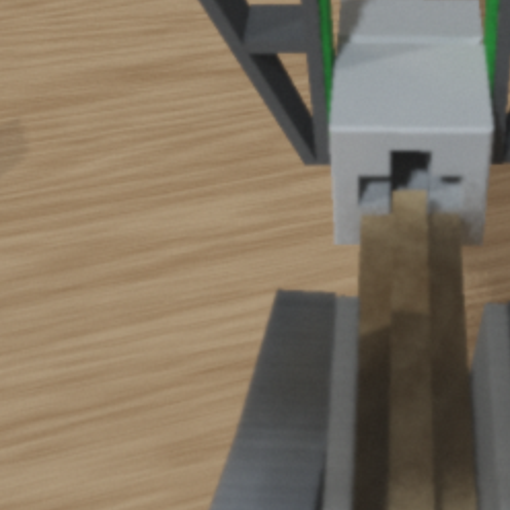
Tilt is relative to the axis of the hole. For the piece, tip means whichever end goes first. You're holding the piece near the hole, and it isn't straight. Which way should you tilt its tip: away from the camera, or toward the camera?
away
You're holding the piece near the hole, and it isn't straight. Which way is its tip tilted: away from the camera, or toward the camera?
toward
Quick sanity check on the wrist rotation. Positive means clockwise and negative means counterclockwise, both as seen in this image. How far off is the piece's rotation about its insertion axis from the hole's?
-3°
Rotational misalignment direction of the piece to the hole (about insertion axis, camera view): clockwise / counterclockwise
counterclockwise
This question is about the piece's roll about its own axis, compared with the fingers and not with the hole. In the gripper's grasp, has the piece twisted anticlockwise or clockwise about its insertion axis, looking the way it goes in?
Anticlockwise
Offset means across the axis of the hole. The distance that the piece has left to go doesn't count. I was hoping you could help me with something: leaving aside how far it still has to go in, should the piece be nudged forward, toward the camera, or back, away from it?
forward
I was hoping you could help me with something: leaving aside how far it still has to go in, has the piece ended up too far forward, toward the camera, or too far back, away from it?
back
